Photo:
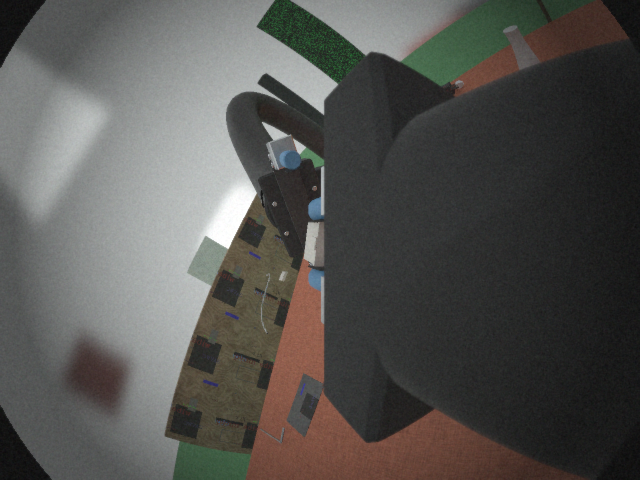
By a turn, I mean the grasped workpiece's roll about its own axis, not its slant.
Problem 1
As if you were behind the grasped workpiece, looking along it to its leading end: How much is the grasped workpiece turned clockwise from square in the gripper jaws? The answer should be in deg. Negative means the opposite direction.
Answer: 5.9

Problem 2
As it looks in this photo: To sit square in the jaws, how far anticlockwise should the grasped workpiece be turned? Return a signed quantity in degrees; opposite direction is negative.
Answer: 5.9

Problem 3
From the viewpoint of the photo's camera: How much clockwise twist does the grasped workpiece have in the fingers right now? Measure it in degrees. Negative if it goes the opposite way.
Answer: 5.9
